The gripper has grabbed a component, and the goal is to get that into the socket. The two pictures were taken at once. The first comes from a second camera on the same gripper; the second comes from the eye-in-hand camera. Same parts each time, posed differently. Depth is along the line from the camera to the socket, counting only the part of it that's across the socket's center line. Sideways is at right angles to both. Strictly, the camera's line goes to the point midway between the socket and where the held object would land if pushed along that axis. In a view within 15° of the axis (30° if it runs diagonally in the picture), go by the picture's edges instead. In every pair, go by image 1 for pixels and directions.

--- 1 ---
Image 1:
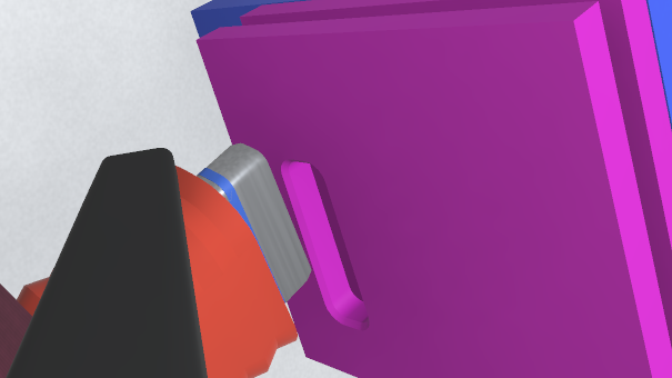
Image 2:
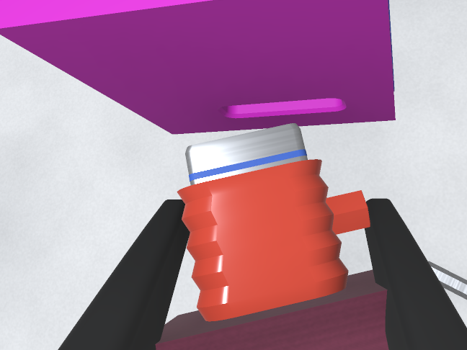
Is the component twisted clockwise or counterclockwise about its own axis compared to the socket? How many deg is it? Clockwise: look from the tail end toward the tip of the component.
13 degrees clockwise
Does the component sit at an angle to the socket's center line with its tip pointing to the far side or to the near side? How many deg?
12 degrees to the near side
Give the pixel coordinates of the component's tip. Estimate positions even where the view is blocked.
(276, 210)
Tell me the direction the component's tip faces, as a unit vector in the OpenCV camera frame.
[0.71, -0.58, 0.39]

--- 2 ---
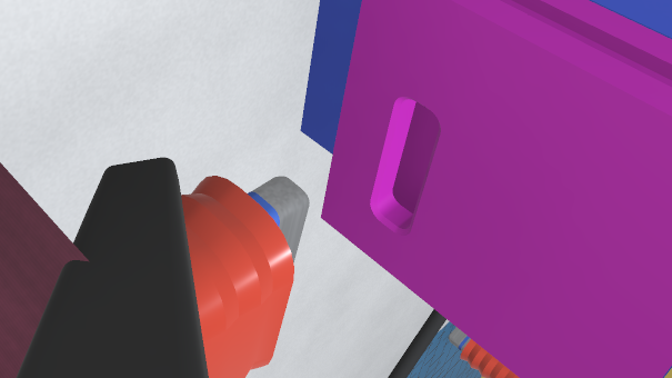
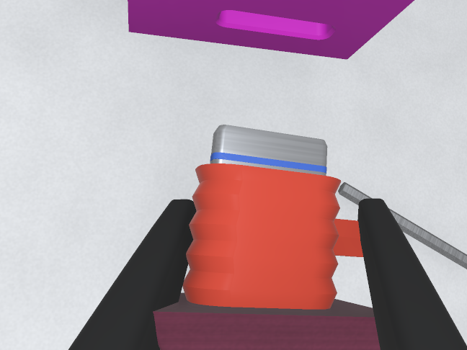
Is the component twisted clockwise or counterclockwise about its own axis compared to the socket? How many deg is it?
2 degrees clockwise
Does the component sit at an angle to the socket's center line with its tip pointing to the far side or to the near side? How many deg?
4 degrees to the far side
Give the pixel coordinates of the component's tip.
(281, 243)
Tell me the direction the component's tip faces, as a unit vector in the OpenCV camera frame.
[0.75, -0.35, 0.56]

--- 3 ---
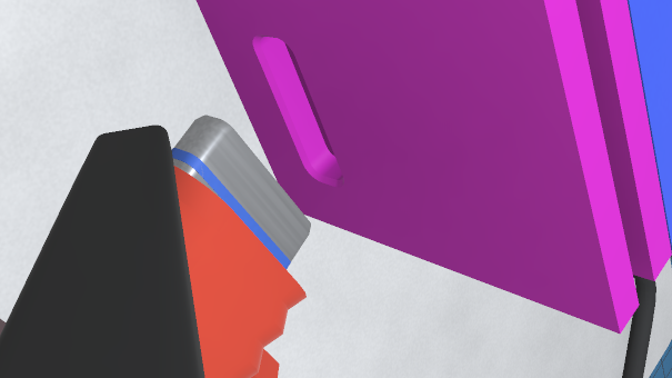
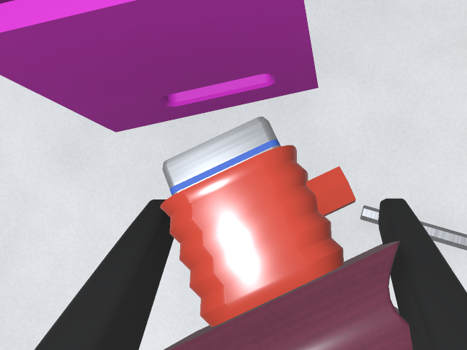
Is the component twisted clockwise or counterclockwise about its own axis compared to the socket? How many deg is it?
1 degree clockwise
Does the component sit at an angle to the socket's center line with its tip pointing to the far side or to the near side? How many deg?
8 degrees to the near side
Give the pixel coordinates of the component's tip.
(259, 172)
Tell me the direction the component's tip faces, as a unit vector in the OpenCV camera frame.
[0.58, -0.74, 0.33]

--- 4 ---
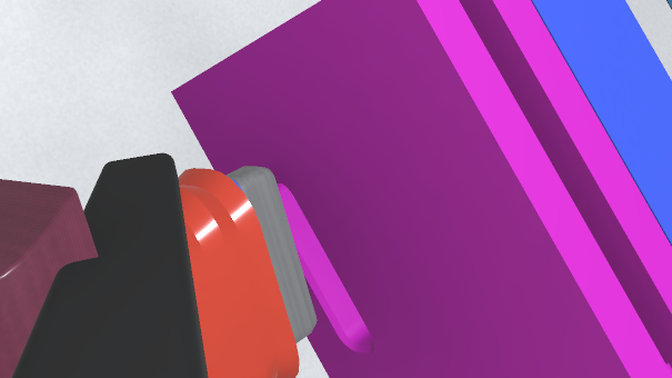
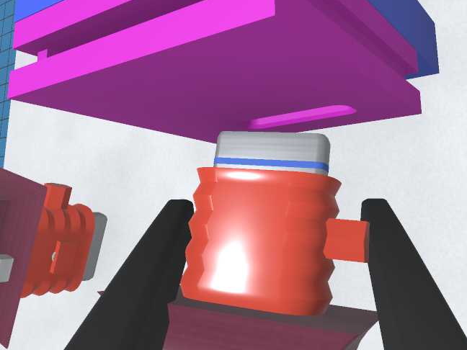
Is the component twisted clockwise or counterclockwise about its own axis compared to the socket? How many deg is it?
14 degrees clockwise
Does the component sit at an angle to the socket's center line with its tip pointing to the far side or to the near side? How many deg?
7 degrees to the far side
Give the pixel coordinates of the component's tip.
(282, 246)
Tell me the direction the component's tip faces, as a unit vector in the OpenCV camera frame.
[0.77, -0.31, 0.56]

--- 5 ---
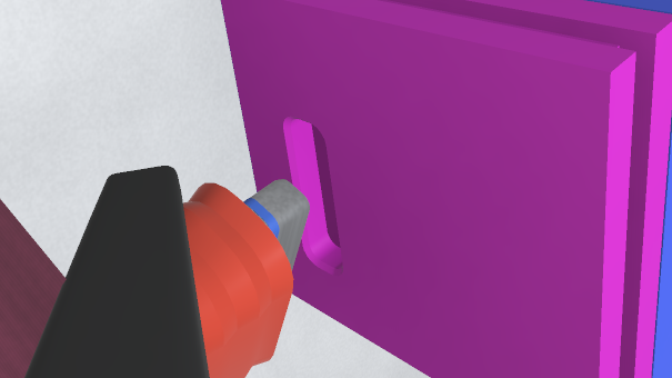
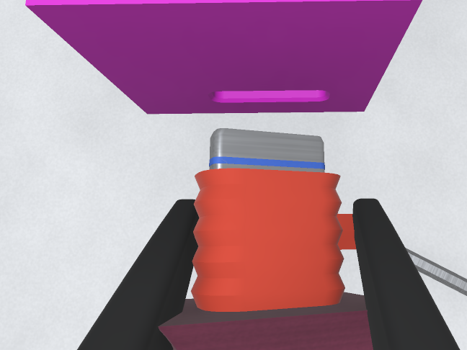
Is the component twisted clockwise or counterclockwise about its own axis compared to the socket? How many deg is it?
24 degrees clockwise
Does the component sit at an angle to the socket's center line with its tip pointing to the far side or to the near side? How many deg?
0 degrees
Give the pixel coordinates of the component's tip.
(282, 240)
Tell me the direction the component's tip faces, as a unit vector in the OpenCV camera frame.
[0.76, -0.41, 0.50]
